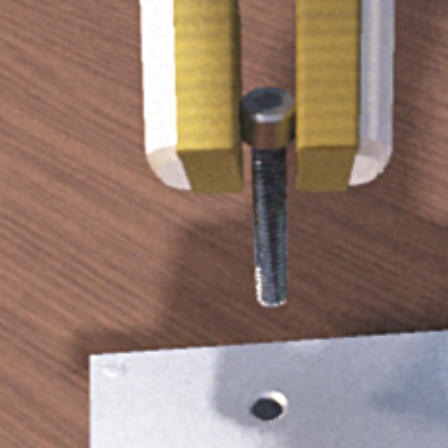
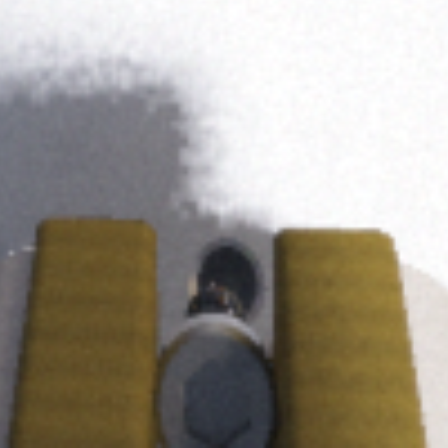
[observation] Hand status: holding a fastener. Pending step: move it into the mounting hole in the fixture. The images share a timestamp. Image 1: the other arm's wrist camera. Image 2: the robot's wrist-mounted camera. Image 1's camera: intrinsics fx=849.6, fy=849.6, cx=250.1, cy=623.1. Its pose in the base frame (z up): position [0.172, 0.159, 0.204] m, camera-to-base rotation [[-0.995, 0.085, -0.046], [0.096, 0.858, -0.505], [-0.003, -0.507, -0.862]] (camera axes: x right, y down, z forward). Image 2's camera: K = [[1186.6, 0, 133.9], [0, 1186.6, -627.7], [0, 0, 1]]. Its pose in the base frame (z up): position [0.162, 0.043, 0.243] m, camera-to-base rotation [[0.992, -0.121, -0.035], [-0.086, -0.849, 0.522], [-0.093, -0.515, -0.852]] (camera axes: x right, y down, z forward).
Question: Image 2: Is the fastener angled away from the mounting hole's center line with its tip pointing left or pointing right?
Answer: Left
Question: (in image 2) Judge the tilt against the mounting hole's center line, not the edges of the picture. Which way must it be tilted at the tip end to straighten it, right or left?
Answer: right
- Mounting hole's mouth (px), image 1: (267, 406)
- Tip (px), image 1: (271, 296)
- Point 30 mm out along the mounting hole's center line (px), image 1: (269, 291)
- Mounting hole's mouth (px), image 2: (227, 284)
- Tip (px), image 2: (215, 322)
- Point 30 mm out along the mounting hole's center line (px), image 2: (219, 328)
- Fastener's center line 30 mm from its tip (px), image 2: (215, 386)
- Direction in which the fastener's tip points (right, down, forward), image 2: [0.06, 0.52, 0.85]
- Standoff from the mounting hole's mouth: 29.1 mm
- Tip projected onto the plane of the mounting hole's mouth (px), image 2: (223, 281)
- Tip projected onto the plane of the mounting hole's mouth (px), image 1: (269, 407)
